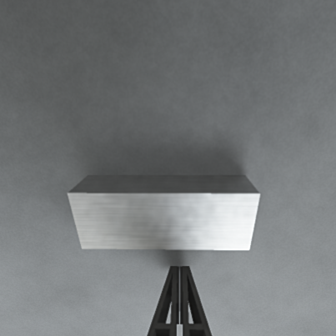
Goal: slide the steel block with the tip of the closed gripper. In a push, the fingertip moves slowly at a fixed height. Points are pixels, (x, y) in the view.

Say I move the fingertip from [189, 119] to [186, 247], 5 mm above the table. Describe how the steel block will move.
It slides, and turns clockwise by about 50° (seen from above).
